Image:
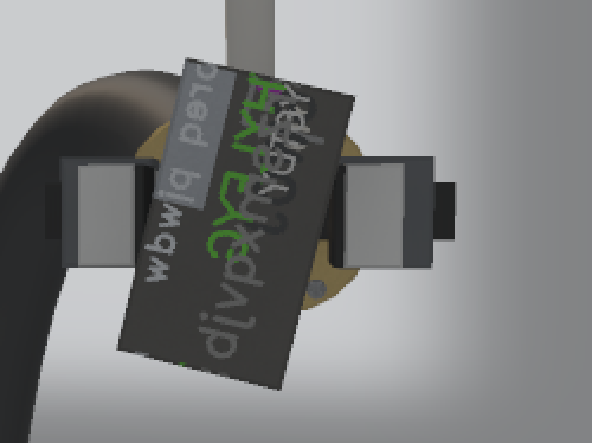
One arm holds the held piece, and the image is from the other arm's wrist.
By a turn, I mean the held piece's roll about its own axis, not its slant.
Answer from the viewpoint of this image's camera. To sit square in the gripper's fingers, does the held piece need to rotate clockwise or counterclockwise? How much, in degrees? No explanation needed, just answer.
counterclockwise, 13.5°
